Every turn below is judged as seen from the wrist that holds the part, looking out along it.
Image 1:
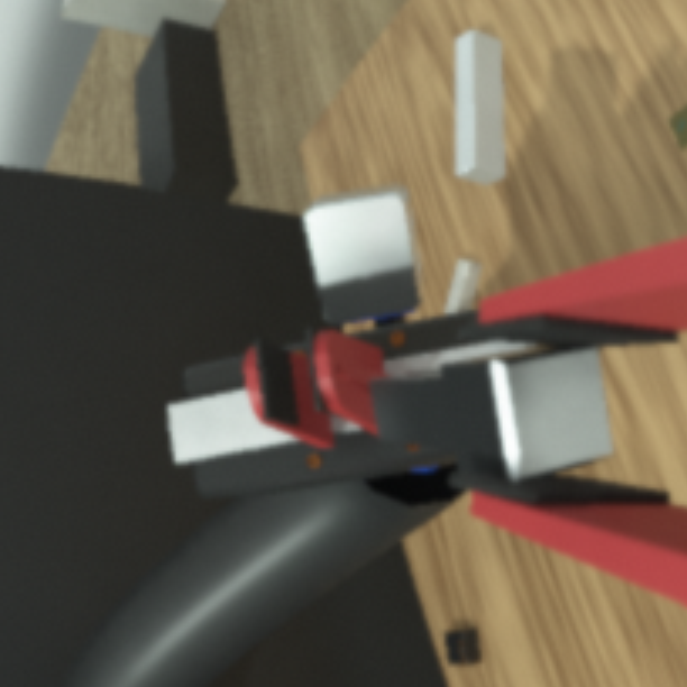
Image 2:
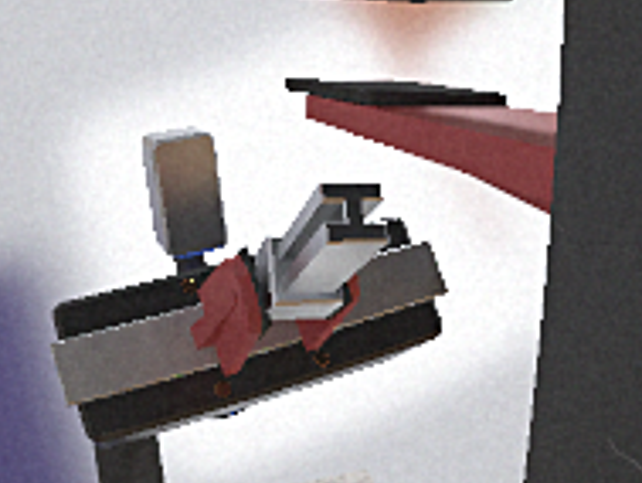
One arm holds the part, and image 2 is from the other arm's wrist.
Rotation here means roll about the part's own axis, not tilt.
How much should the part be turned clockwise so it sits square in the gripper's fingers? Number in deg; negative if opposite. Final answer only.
14
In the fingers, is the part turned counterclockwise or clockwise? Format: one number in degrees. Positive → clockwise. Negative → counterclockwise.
-14
